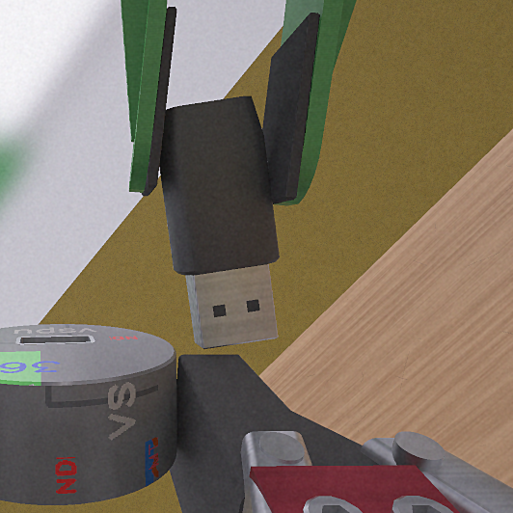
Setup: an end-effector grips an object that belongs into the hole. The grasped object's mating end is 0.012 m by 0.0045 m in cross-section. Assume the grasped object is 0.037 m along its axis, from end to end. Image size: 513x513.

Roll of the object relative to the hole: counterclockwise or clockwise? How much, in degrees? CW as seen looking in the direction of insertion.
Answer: Clockwise, 1°

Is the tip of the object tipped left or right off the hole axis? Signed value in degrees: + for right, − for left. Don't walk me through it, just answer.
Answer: +7

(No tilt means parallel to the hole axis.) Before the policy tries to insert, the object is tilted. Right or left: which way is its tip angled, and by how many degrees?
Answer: Right, 7 degrees

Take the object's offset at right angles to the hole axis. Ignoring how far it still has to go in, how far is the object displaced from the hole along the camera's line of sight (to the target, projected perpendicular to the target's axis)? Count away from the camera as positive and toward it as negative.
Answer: -3.6 mm

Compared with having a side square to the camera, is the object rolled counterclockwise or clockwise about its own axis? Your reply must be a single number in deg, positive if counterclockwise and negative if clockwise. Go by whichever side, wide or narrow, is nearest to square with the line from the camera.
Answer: +19

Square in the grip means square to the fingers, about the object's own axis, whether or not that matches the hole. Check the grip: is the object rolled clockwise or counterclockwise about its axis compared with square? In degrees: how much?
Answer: Counterclockwise, 8°
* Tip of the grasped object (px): (235, 341)
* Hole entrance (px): (55, 339)
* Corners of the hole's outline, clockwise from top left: (20, 337), (88, 336), (91, 342), (19, 343)
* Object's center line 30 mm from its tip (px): (210, 154)
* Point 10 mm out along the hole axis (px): (54, 284)
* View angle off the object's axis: 75°
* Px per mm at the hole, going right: 5.5
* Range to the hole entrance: 9.0 cm
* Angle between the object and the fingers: 14°
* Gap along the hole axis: 1.3 mm
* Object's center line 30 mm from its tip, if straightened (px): (236, 152)
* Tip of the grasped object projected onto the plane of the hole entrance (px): (235, 348)
